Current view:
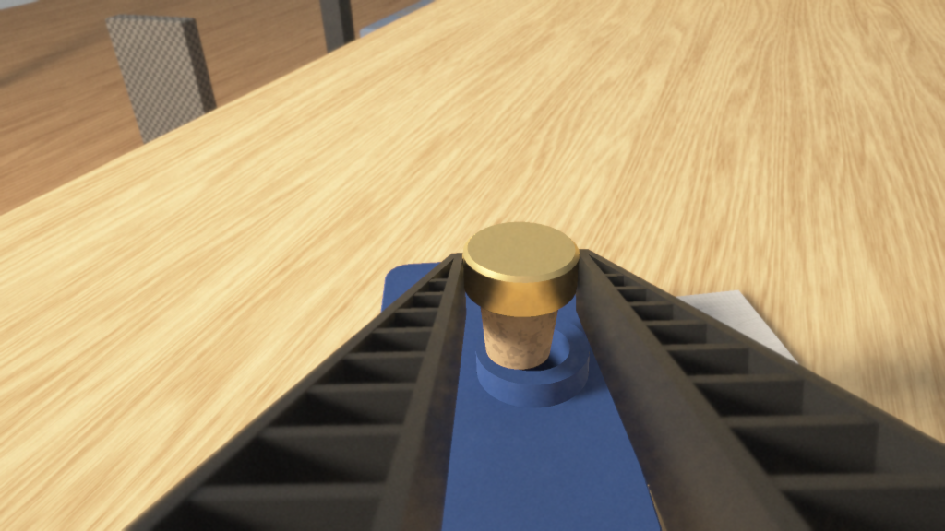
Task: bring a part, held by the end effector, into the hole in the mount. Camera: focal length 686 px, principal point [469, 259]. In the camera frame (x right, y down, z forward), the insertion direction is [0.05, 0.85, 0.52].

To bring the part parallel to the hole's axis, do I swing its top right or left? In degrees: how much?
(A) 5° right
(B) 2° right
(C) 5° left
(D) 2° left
D
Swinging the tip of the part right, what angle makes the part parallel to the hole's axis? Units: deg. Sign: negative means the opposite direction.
2
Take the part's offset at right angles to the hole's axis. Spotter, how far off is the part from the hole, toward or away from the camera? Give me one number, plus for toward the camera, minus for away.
+9.3 mm
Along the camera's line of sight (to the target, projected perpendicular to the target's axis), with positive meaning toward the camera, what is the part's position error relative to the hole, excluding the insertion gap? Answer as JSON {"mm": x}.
{"mm": 9.3}
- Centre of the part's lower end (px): [518, 348]
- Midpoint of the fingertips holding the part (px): [520, 281]
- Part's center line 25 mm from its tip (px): [520, 262]
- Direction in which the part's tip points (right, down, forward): [0.01, 0.85, 0.52]
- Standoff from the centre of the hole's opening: 6.9 mm
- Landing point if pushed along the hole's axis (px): [518, 369]
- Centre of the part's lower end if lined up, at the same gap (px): [532, 325]
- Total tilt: 2°
